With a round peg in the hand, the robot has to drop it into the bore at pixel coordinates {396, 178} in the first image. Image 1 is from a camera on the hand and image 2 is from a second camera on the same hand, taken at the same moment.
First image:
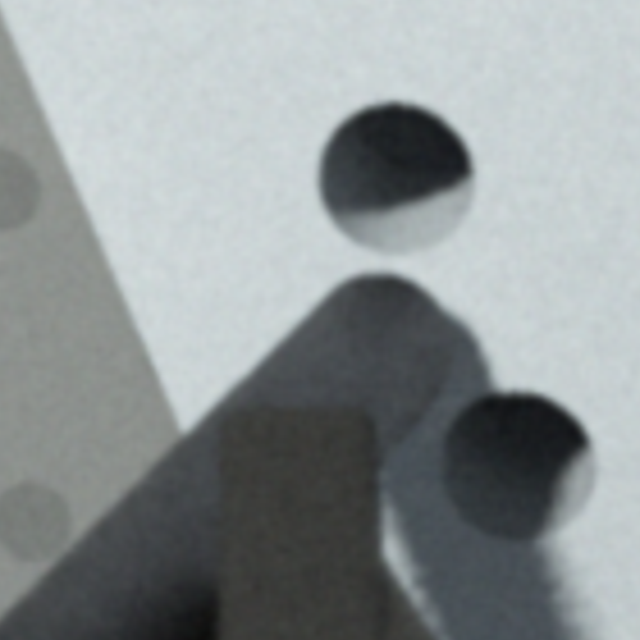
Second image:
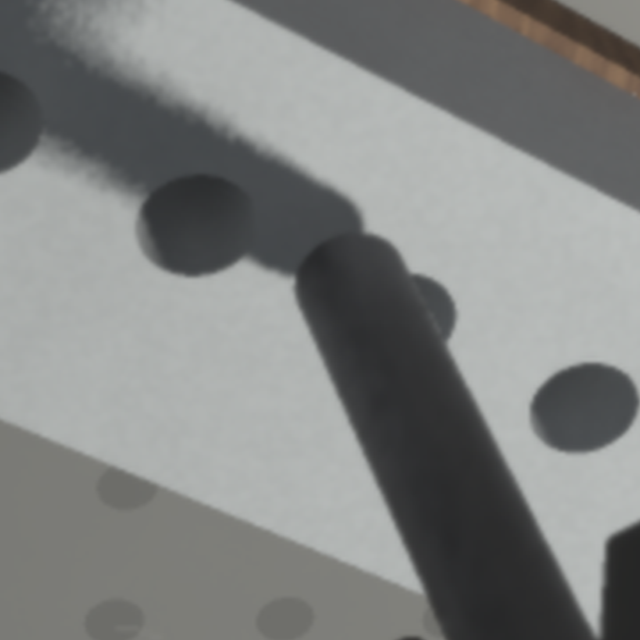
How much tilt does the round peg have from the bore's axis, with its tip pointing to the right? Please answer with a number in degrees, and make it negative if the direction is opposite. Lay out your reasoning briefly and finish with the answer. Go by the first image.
Tip at (381, 345)
30 mm back along its center line: (223, 523)
If it were straight, that would be at (317, 564)
The difference has a component of 102.5 px to the left
At about 25.9 px/mm, that's 102.5 / 25.9 = 4.0 mm
Its back end leans asin(4.0 / 30) = 8° that way, so its tip points to the right
Answer: 8
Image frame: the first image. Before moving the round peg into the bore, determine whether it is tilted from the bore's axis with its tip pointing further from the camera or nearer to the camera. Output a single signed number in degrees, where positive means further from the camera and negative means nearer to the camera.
1
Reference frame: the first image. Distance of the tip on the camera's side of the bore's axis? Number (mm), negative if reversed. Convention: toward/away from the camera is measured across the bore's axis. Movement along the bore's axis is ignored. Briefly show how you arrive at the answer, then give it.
The first image: tip at (381, 345), bore at (396, 178)
The second image: tip at (349, 280), bore at (398, 321)
Let g be the gap along the axis, d the offset away from the first image's camera, and s the offset to the right in the first image
s ≈ 1.6 mm
In the first image it looks 7.5 mm out along the axis: 0.25 g + 0.97 d - 0.02 s = 7.5
In the second image it looks -3.1 mm out along the axis: 0.59 g - 0.81 d + 0.08 s = -3.1
Solving: g = 3.8 mm, d = 6.8 mm
Answer: -6.8
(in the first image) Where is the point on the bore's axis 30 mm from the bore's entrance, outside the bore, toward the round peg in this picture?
(335, 361)
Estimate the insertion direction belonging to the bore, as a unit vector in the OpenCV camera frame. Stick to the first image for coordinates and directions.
[0.12, -0.13, 0.98]
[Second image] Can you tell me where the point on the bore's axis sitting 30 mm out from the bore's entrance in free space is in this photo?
(472, 633)
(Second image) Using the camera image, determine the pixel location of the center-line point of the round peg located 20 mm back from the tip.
(439, 469)
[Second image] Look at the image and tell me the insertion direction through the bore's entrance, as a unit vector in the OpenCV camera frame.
[-0.23, -0.51, 0.83]
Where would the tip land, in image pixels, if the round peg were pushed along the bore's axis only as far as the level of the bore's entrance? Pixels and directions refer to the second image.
(342, 246)
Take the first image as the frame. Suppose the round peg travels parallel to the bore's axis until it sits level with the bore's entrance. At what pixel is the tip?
(388, 322)
